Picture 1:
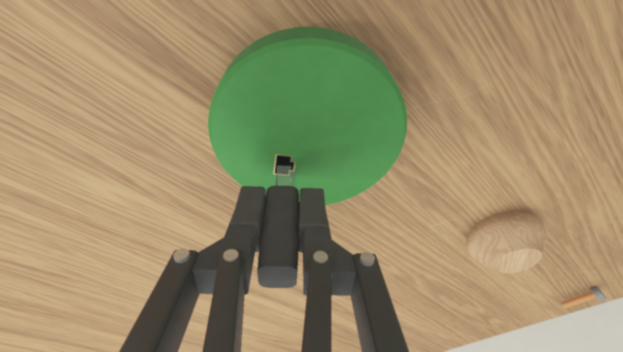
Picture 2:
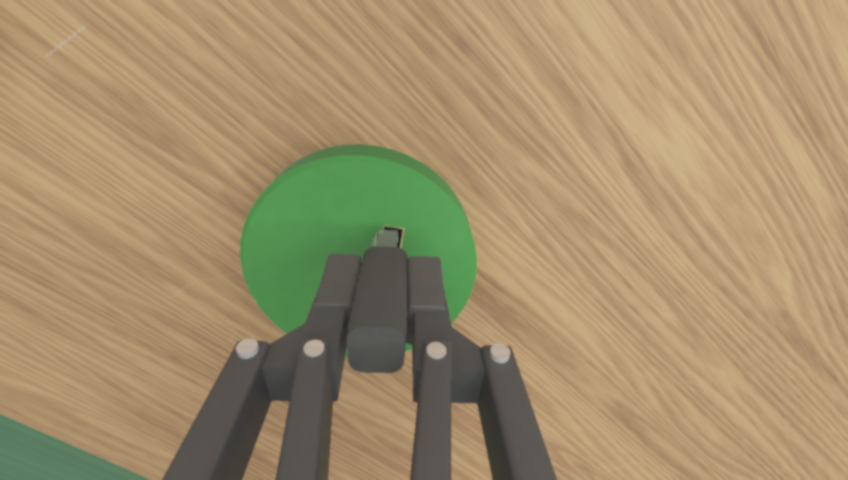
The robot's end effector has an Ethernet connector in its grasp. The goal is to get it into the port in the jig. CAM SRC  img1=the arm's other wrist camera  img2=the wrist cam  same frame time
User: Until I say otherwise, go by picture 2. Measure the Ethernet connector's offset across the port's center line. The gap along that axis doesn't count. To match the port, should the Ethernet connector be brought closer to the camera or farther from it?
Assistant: Farther
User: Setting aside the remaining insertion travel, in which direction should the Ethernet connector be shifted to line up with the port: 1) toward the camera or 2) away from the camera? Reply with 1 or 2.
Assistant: 2
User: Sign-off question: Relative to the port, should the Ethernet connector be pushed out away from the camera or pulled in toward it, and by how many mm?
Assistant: Out away from the camera, 1.6 mm
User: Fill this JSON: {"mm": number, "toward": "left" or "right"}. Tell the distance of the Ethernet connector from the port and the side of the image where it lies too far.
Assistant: {"mm": 1.2, "toward": "left"}
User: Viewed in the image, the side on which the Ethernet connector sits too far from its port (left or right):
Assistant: Left
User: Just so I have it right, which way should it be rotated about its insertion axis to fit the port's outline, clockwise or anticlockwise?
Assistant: Clockwise
